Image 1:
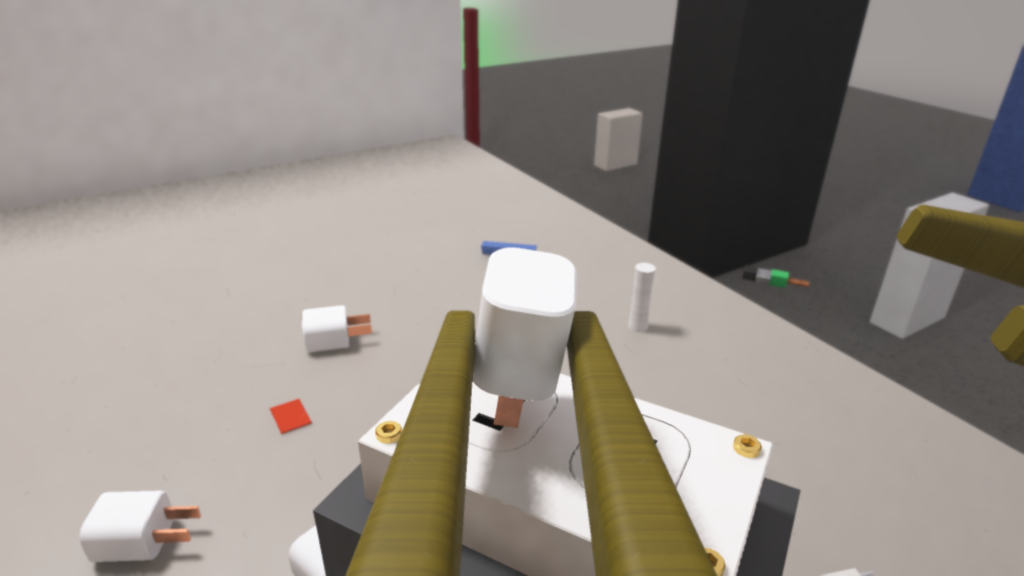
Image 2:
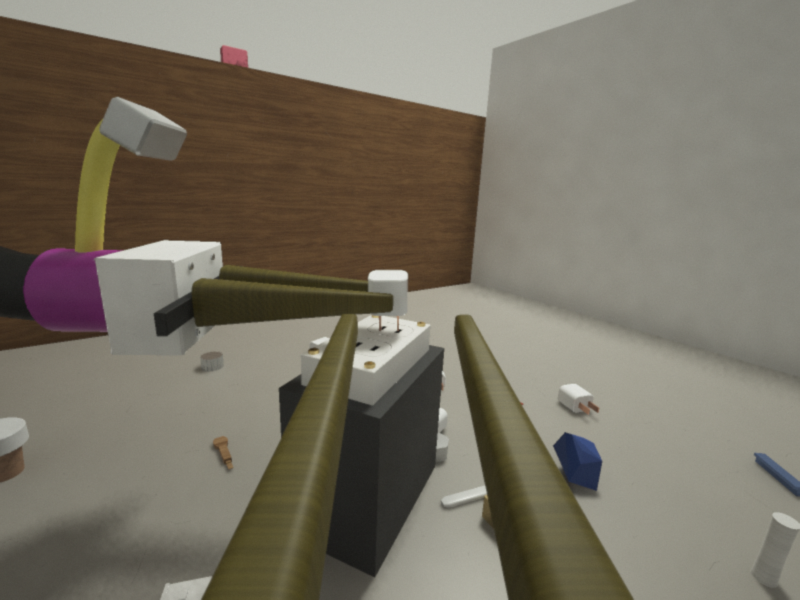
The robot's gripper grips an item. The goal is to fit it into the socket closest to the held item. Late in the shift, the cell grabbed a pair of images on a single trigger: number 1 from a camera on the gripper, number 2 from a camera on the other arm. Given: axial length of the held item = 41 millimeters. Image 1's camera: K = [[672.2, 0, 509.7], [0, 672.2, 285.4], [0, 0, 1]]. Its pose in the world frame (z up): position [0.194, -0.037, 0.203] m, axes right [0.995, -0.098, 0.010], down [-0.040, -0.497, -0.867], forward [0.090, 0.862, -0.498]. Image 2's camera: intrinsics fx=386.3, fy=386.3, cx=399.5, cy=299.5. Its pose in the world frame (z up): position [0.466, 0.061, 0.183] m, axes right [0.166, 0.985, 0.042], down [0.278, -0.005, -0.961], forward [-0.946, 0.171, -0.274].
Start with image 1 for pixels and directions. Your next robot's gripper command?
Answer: Swing the item's rear end 7 degrees to the left and 3 degrees further from the camera, pivoting on its lower end. Twist it 23 degrees clockwise, as seen from its rear end. Move the item 1.9 mm to the left and 1.1 mm further from the camera. Then push it straight in.

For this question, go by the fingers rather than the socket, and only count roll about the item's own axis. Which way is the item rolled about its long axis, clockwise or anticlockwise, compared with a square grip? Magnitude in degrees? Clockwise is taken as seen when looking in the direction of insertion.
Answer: clockwise, 5 degrees
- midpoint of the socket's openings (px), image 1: x=501, y=407
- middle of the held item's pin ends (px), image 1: x=508, y=408
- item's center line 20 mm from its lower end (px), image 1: x=518, y=349
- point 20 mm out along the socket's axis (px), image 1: x=501, y=346
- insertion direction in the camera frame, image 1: [-0.01, 0.87, 0.50]
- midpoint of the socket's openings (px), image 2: x=390, y=329
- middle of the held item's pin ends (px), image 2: x=389, y=329
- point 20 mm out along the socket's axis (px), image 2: x=391, y=303
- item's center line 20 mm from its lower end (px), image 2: x=388, y=303
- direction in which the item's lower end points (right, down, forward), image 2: [0.01, 0.92, 0.40]
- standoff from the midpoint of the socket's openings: 0.8 mm
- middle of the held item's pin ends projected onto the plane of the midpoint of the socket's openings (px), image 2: x=389, y=330
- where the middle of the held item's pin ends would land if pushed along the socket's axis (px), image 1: x=508, y=410

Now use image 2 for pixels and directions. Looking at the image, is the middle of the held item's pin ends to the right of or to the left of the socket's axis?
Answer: left

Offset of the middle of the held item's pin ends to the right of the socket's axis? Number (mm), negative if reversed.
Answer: -1.0

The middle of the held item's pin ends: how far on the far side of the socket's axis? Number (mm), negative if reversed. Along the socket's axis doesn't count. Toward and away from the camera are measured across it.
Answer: -1.9
